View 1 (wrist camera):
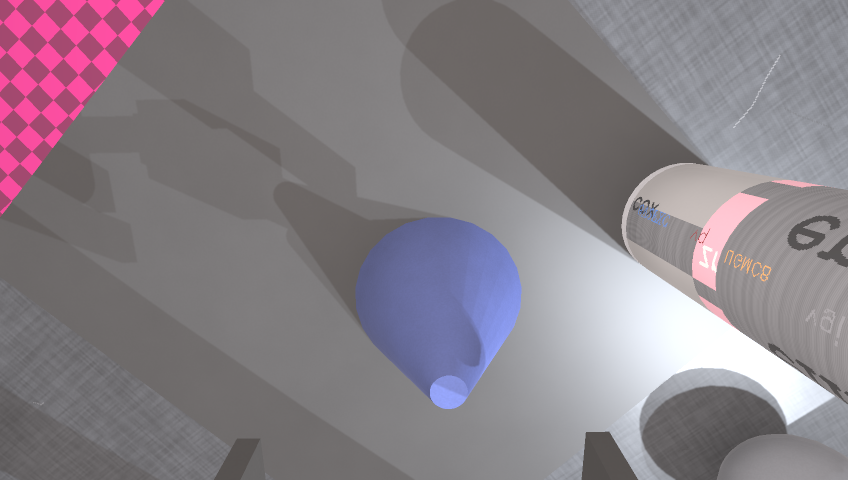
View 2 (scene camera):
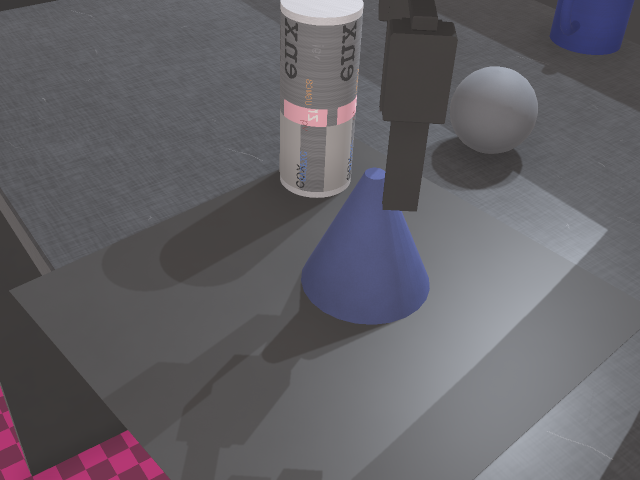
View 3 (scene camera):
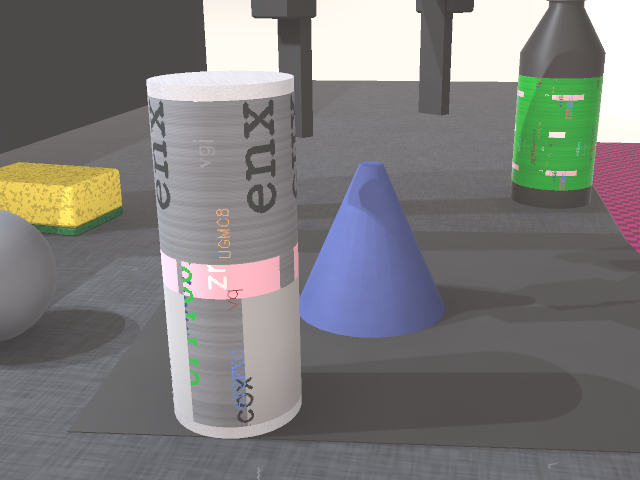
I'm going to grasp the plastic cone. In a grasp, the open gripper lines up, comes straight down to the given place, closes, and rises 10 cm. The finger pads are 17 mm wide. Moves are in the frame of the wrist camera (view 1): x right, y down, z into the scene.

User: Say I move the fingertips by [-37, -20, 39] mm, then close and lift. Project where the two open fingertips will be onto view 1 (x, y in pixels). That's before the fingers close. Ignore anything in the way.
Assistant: [201, 358] and [449, 353]

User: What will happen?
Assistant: A finger hits the plastic cone on the way in.

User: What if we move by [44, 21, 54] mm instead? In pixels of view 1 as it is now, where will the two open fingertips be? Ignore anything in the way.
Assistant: [417, 450] and [644, 446]
